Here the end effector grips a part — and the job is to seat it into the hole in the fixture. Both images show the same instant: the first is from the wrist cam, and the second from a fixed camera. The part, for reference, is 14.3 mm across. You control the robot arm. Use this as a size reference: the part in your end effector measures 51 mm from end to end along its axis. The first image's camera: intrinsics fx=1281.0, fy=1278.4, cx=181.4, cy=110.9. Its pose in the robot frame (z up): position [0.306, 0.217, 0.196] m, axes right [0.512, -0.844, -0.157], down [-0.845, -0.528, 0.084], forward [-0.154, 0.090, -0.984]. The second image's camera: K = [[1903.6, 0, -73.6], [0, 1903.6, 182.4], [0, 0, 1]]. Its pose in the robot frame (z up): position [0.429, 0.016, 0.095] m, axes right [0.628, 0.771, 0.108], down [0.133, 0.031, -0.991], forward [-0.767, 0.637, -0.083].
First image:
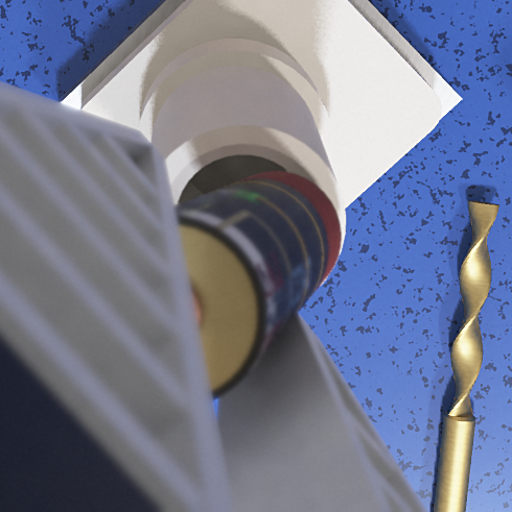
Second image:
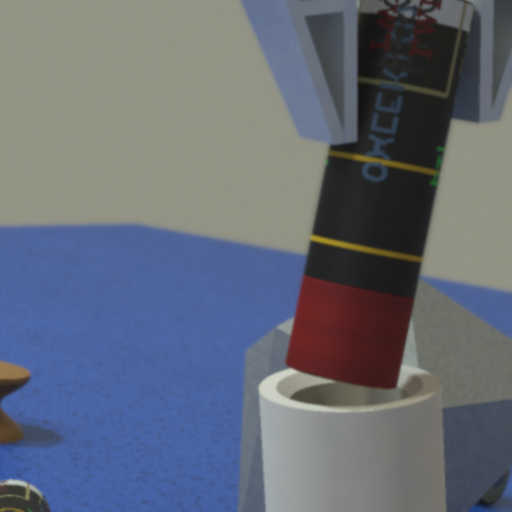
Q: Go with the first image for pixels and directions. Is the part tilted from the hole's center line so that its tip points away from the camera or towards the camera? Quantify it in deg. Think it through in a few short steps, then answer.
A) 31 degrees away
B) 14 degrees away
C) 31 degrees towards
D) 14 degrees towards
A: Tip at [277, 234]
30 mm back along its center line: [224, 273]
If it were straight, that would be at [298, 345]
The difference has a component of 76.1 px towards the camera
At about 10.56 px/mm, that's 76.1 / 10.56 = 7.2 mm
Its back end leans asin(7.2 / 30) = 14° that way, so its tip points away from the camera
So: B
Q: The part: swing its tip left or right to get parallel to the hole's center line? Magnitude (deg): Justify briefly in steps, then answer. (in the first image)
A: Tip at [277, 234]
30 mm back along its center line: [224, 273]
If it were straight, that would be at [298, 345]
The difference has a component of 62.8 px left
At about 11.31 px/mm, that's 62.8 / 11.31 = 5.6 mm
Its back end leans asin(5.6 / 30) = 11° that way, so its tip points right
So: Left, 11 degrees
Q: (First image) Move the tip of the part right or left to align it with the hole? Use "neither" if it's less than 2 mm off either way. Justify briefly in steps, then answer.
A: Tip at [277, 234], hole at [243, 224]
Gap along the axis ≈ 2.1 mm
Pushed straight in, it lands at [276, 228]
Its miss has a component of 32.4 px right
Scale that way ≈ 8.88 px/mm
Offset = 32.4 / 8.88 = 3.6 mm
So: Left
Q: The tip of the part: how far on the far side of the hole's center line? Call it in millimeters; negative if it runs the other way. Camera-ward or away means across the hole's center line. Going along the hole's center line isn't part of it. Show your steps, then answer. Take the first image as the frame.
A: The first image: tip at [277, 234], hole at [243, 224]
The second image: tip at [340, 377], hole at [349, 385]
Let g be the gap along the axis, d the offset away from the first image's camera, and s the offset to the right in the first image
s ≈ 3.7 mm
In the first image it looks 1.6 mm out along the axis: 0.32 g + 0.95 d - 0.04 s = 1.6
In the second image it looks 1.0 mm out along the axis: 0.96 g - 0.28 s = 1.0
Solving: g = 2.1 mm, d = 1.1 mm
So: +1.1
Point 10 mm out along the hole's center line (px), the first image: [246, 254]
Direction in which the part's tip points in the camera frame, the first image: [0.23, -0.02, 0.97]
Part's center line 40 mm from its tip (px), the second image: [402, 71]
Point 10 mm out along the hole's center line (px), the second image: [345, 310]
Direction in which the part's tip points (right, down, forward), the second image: [-0.19, 0.98, 0.03]
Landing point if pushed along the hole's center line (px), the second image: [340, 393]
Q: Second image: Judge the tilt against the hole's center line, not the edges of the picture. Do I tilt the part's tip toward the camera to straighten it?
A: No.
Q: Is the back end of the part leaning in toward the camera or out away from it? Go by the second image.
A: away
